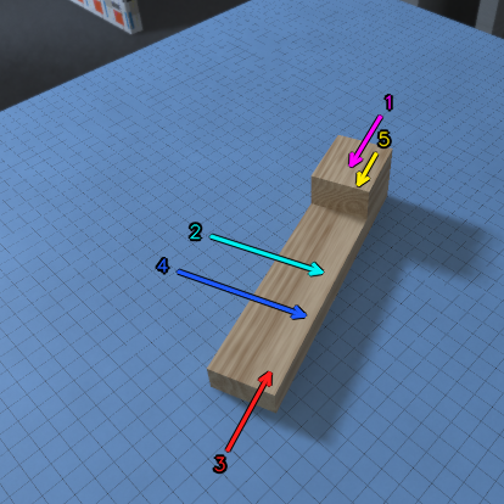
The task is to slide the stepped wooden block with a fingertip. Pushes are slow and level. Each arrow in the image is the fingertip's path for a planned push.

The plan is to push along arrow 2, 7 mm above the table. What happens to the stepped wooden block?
It slides, and turns counterclockwise by about 20° (seen from above).
